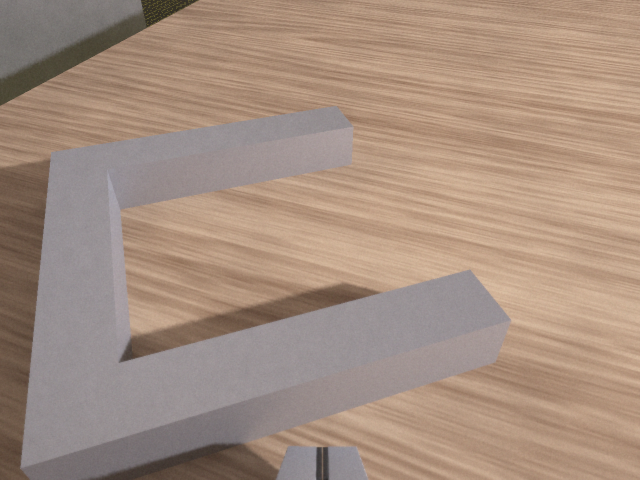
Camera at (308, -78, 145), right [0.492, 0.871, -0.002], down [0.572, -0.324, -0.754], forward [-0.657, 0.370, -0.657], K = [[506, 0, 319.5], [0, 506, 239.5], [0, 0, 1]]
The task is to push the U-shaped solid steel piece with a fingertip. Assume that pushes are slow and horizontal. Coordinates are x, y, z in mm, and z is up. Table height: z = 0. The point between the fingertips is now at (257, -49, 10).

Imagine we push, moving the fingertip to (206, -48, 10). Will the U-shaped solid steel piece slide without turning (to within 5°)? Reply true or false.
true

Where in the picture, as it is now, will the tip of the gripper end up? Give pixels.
(248, 341)

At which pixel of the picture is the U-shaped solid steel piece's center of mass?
(199, 250)

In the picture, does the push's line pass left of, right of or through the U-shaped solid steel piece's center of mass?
Through it

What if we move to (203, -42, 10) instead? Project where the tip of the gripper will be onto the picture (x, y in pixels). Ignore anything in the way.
(260, 328)

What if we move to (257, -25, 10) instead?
(397, 435)

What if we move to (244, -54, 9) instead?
(284, 448)
